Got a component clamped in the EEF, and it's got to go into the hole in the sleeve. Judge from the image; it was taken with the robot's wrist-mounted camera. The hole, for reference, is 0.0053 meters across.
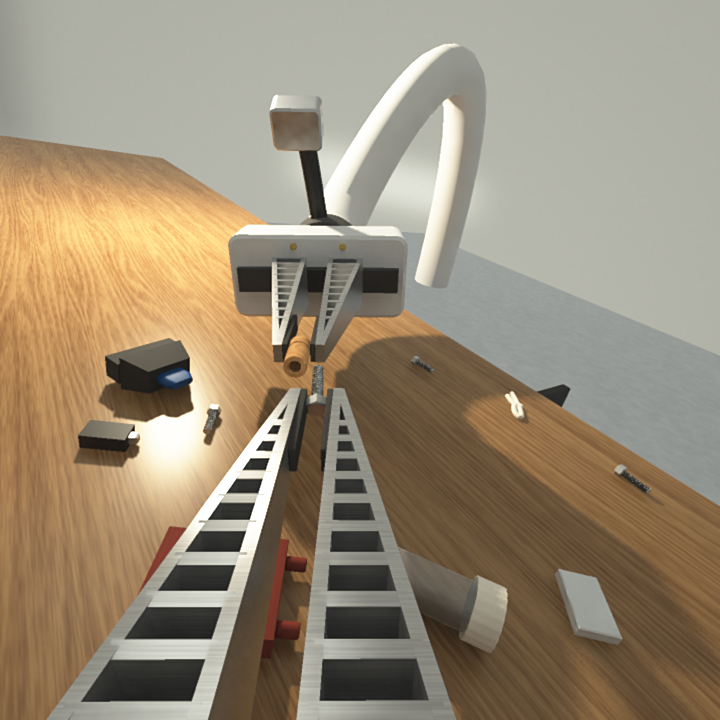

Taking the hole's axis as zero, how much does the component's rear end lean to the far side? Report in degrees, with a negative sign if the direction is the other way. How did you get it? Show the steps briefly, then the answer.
Tip at (318, 368)
20 mm back along its center line: (317, 402)
If it were straight, that would be at (314, 393)
The difference has a component of 9.8 px to the far side
At about 2.17 px/mm, that's 9.8 / 2.17 = 4.5 mm
Its rear end leans asin(4.5 / 20) = 13° that way, so its tip points to the near side
=> 13
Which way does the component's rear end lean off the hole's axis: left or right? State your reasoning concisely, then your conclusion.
Tip at (318, 368)
20 mm back along its center line: (317, 402)
If it were straight, that would be at (314, 393)
The difference has a component of 4.7 px right
At about 2.56 px/mm, that's 4.7 / 2.56 = 1.8 mm
Its rear end leans asin(1.8 / 20) = 5° that way, so its tip points left
=> Right
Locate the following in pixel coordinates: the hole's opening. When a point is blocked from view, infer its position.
(294, 367)
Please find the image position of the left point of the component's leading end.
(312, 367)
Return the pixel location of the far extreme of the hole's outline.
(293, 372)
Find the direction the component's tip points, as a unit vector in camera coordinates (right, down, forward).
[-0.04, -0.65, 0.76]
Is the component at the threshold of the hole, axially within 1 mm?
Yes
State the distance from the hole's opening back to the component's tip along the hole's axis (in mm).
0.7 mm
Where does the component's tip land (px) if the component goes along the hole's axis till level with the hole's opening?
(318, 368)
